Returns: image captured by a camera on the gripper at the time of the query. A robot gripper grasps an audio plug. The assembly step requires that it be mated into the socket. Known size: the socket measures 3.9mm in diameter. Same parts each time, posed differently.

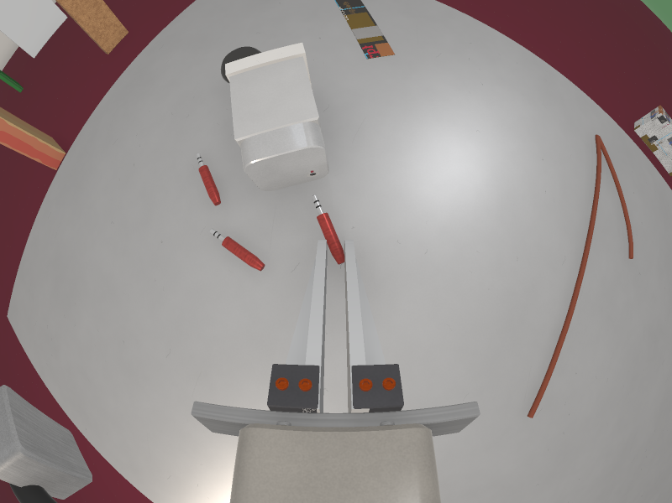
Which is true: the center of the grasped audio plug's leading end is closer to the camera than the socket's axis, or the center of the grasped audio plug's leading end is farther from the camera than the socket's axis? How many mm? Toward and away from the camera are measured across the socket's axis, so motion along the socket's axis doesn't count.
5.4 mm farther
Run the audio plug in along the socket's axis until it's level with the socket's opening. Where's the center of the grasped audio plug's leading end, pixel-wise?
[310, 178]
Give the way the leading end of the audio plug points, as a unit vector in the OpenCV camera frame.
[-0.38, -0.92, 0.13]

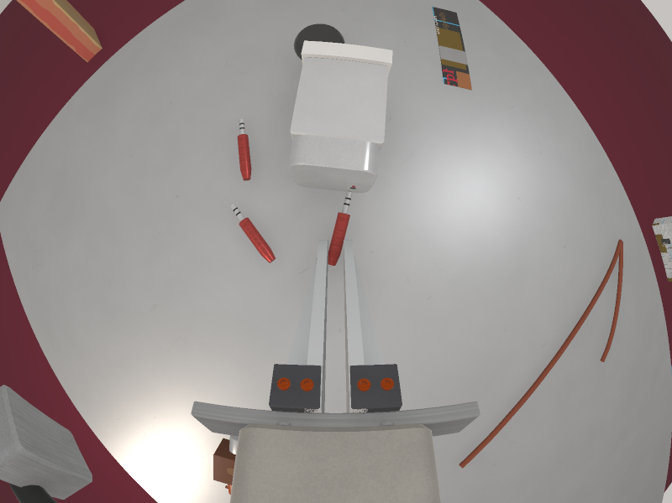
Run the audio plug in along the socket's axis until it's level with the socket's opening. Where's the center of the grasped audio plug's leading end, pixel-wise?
[350, 188]
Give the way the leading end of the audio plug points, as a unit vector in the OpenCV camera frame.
[0.24, -0.97, -0.07]

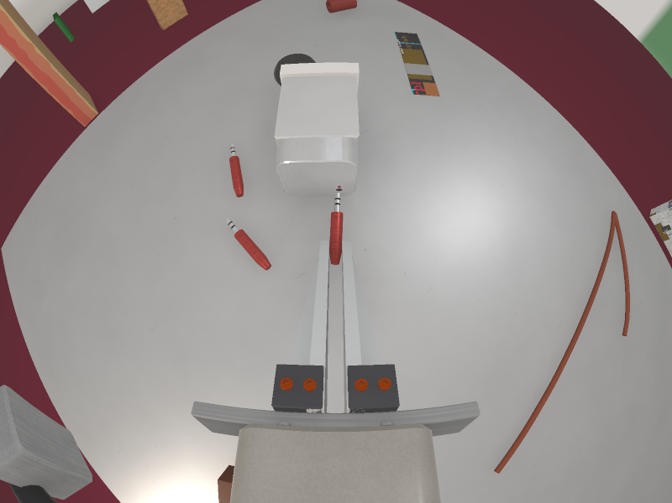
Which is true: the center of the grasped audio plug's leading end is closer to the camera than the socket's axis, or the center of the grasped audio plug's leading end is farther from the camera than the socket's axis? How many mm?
0.7 mm farther
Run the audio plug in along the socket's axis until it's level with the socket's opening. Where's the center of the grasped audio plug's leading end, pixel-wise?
[337, 190]
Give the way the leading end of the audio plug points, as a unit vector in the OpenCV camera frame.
[0.04, -0.98, 0.21]

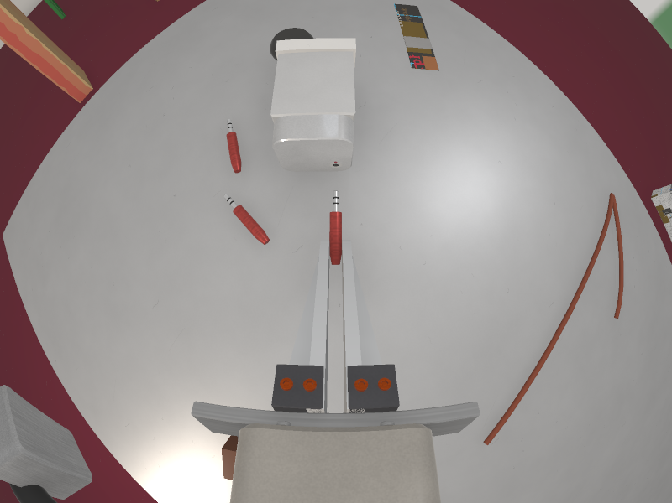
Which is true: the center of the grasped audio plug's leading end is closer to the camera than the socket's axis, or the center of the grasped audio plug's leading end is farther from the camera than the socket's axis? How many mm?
0.0 mm
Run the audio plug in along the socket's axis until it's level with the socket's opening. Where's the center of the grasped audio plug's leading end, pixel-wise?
[335, 165]
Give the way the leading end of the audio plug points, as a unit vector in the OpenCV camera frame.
[0.00, -0.99, 0.11]

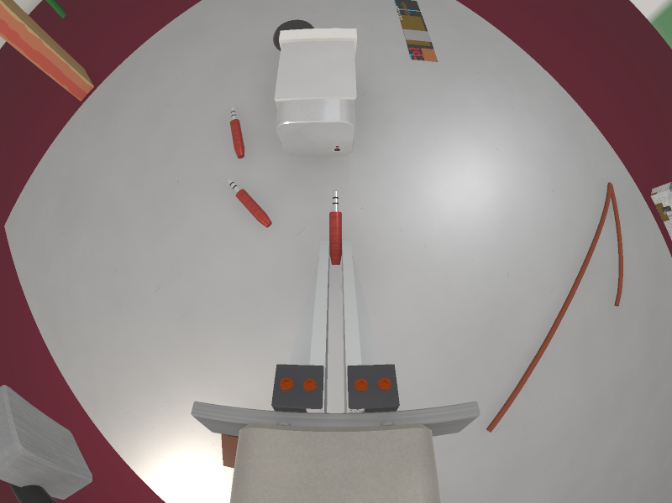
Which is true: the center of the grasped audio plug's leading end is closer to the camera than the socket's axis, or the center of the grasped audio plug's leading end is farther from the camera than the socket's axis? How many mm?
0.5 mm closer
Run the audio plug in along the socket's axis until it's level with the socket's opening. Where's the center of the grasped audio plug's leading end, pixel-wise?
[335, 149]
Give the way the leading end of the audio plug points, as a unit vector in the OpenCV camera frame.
[-0.01, -0.99, 0.11]
